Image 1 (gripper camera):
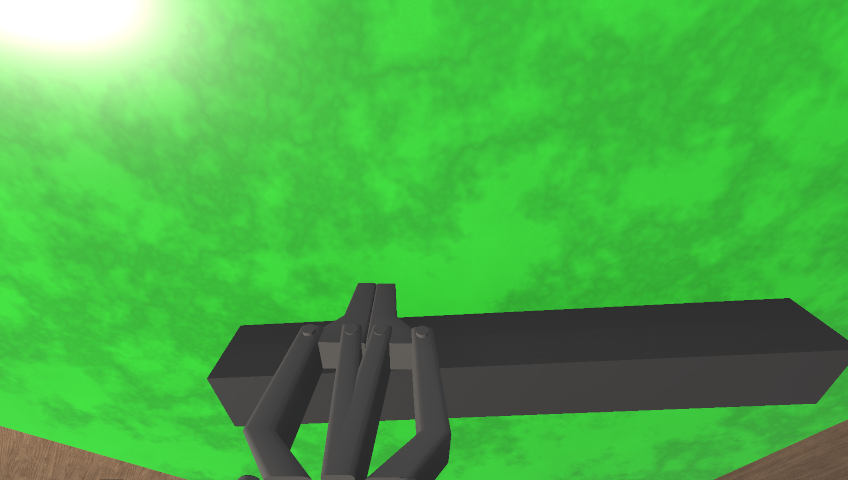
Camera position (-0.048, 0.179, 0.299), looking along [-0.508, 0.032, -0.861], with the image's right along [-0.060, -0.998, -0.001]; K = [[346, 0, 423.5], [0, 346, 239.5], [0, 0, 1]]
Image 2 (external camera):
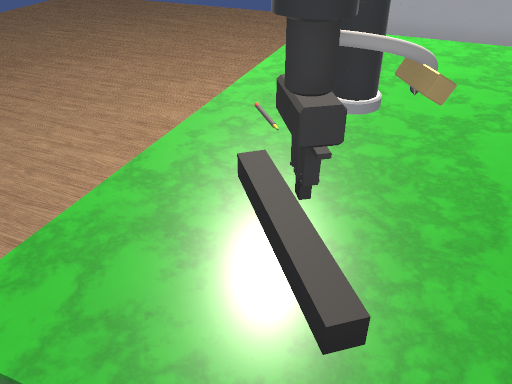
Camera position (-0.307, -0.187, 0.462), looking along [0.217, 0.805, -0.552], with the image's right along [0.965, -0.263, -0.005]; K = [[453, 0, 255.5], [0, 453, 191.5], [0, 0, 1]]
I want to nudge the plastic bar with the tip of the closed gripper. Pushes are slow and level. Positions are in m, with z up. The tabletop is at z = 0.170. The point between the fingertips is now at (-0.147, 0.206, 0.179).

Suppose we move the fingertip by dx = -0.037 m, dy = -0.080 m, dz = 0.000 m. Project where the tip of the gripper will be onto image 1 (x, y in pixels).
(547, 346)

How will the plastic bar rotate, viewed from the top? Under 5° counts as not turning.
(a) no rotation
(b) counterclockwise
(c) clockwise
a

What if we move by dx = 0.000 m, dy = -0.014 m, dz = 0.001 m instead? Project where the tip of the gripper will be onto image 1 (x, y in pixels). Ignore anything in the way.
(407, 295)
